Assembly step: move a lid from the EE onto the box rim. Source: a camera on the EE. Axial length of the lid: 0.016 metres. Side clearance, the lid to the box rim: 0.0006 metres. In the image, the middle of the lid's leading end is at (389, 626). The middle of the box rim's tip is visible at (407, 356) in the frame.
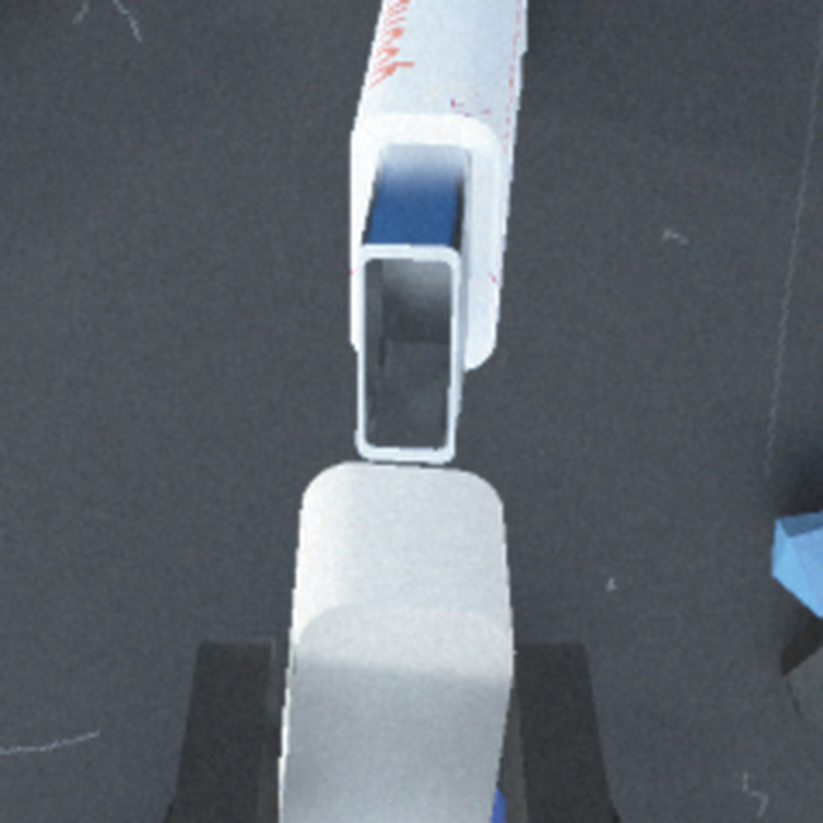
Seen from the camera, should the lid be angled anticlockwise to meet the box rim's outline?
Yes
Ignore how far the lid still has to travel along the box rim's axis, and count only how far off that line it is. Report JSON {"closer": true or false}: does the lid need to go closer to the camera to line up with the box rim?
{"closer": false}
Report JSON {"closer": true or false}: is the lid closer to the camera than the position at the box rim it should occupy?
{"closer": true}
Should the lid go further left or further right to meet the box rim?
left
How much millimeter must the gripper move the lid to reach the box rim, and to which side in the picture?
1.7 mm to the left
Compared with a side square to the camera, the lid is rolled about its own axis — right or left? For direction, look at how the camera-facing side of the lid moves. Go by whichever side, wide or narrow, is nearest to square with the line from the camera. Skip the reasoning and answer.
right
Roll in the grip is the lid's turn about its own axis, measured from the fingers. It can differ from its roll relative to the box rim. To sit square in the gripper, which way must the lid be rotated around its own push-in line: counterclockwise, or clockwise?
It must be rotated counterclockwise, by 5.3 degrees.
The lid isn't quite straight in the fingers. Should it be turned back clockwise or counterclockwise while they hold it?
It should be turned back counterclockwise, 5.3 degrees.
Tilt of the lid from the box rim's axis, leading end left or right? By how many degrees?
5.0 deg left
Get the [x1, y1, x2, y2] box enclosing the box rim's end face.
[357, 242, 459, 463]
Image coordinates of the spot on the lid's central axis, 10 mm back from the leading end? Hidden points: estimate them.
(390, 718)
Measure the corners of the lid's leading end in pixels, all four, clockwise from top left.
(306, 456), (508, 471), (465, 782), (279, 769)
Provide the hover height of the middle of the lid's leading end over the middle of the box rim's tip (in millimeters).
49.3
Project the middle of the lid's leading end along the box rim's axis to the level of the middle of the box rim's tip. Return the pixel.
(438, 281)
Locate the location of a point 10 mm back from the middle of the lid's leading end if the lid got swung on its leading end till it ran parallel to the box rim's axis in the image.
(376, 719)
